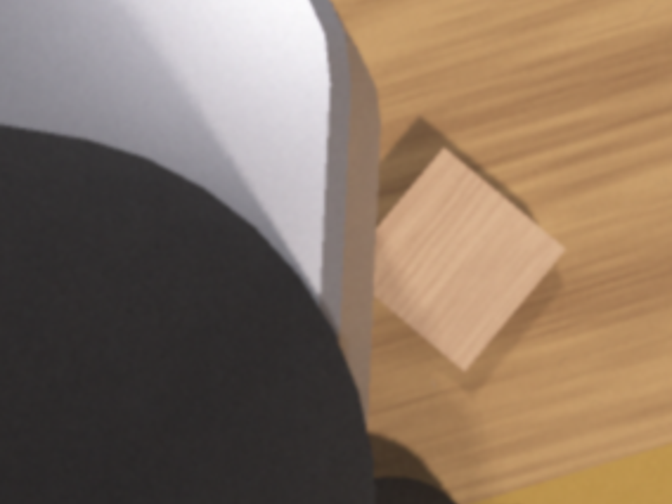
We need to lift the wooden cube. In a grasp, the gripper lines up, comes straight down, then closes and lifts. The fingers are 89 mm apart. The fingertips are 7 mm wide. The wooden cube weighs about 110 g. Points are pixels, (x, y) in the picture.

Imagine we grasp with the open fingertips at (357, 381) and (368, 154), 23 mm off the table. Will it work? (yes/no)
no
